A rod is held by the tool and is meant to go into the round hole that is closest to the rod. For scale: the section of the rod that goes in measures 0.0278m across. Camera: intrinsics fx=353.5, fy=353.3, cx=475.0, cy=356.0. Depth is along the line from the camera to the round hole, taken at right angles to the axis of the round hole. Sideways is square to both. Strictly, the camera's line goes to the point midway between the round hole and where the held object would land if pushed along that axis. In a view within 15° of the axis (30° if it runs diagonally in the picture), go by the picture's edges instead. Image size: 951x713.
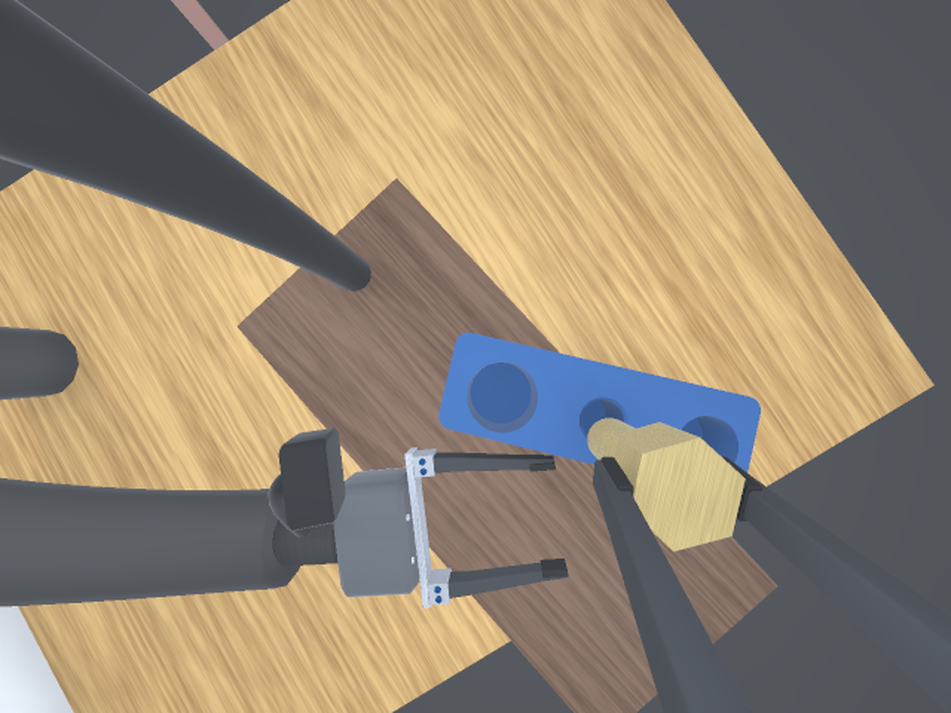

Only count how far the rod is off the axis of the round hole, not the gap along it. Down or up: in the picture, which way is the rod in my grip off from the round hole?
down
